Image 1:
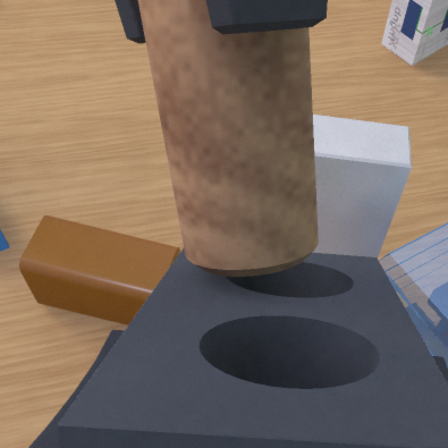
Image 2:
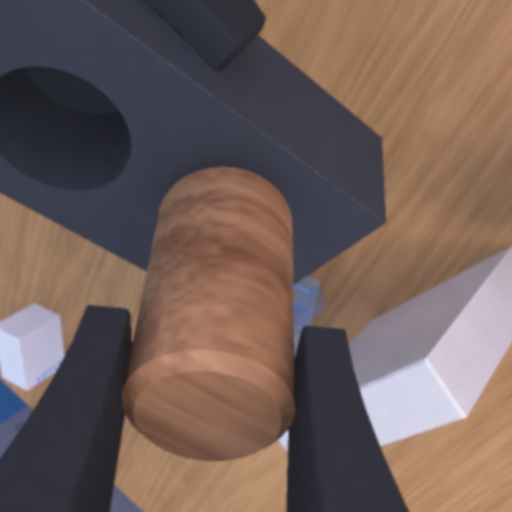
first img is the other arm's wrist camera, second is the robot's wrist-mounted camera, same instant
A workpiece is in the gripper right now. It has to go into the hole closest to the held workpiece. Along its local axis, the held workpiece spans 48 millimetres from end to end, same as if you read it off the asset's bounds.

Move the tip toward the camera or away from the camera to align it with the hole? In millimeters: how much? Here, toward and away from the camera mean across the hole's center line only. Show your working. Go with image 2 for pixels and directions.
Image 2: tip at (225, 221), hole at (219, 232)
Image 1: tip at (253, 256), hole at (289, 277)
Let g be the gap along the axis, d the offset away from image 2's camera, and s the offset to the right in image 2
s ≈ 0.9 mm
In image 2 it looks -2.4 mm out along the axis: 0.73 g + 0.68 d = -2.4
In image 1 it looks -7.5 mm across the axis (right is positive): 0.83 d - 0.56 s = -7.5
Solving: g = 4.6 mm, d = -8.4 mm
So: Away, 8.4 mm
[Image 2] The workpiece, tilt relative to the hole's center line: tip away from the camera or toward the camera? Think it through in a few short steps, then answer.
If it were straight, the workpiece would be seen about 46° from end-on
It's seen about 36° from end-on
Its back end leans 46 - 36 = 10° toward the camera, so its tip points away from the camera
So: Away
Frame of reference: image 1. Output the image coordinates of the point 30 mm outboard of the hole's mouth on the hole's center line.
(302, 112)
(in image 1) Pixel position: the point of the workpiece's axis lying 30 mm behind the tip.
(232, 77)
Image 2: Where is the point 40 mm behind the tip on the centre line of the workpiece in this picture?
(211, 377)
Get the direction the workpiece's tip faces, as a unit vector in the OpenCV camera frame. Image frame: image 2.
[0.06, -0.77, 0.64]
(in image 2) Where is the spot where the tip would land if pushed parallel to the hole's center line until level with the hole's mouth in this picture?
(227, 203)
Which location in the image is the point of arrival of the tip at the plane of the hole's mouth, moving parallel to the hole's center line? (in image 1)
(252, 279)
